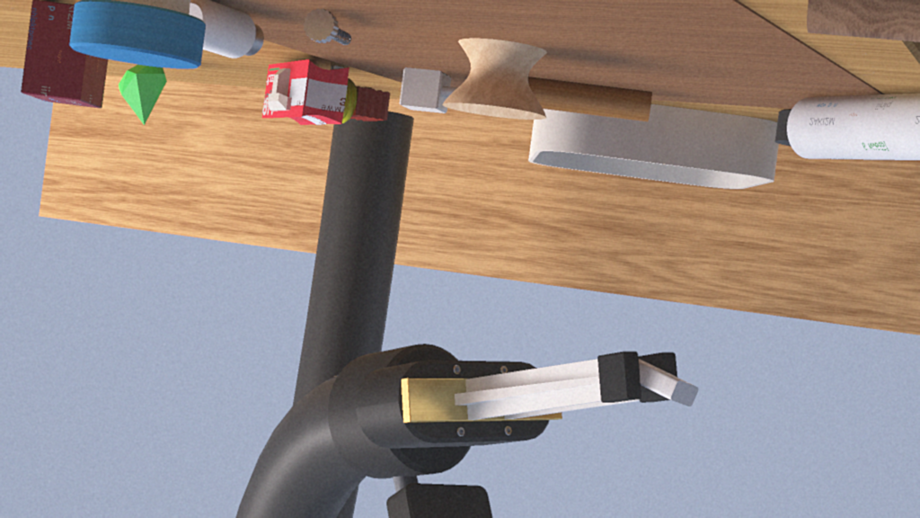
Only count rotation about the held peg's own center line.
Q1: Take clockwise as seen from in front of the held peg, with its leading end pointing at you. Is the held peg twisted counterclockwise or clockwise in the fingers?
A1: Clockwise
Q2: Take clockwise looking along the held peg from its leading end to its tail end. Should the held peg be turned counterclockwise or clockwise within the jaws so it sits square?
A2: Counterclockwise
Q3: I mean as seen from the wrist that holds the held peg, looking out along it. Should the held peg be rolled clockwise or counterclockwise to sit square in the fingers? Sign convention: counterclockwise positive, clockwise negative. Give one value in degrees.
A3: -13
